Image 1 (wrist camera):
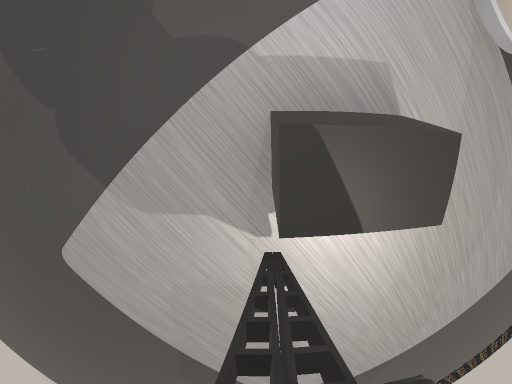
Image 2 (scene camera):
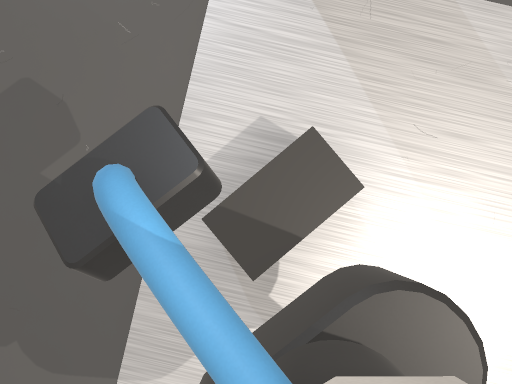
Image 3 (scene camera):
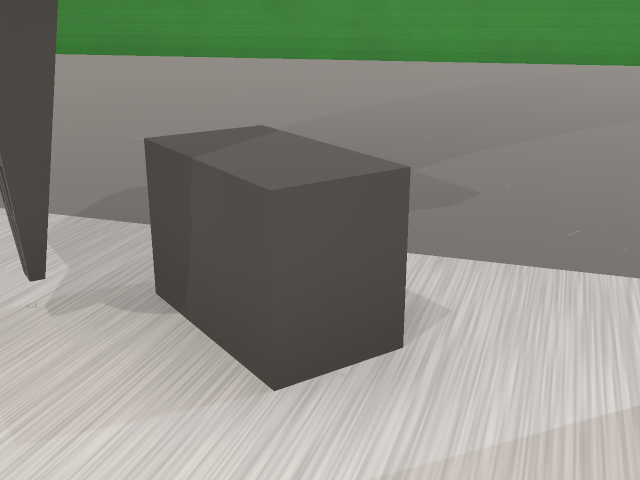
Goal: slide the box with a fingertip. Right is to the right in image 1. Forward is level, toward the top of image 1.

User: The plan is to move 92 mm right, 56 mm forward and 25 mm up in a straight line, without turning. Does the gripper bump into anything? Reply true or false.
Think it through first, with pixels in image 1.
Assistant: Path of the gripper's tip: (272, 254) to (450, 185)
Height above the table: 15 mm to 39 mm
After 70 mm, a finger hits the box at (392, 230).
Answer: true
